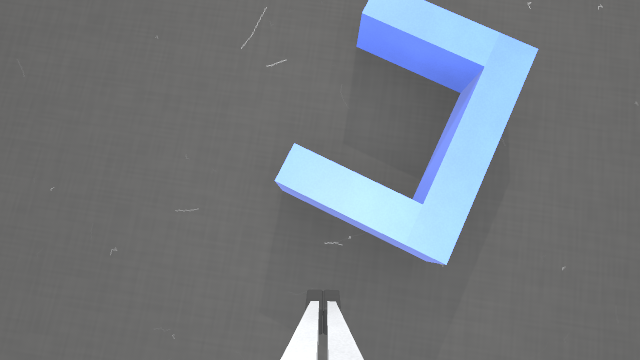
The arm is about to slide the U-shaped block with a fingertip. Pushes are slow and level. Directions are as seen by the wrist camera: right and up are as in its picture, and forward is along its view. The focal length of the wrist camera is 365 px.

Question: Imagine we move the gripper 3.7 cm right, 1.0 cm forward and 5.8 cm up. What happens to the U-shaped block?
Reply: It slides along with almost no turn.

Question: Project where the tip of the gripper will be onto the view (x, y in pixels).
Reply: (399, 174)
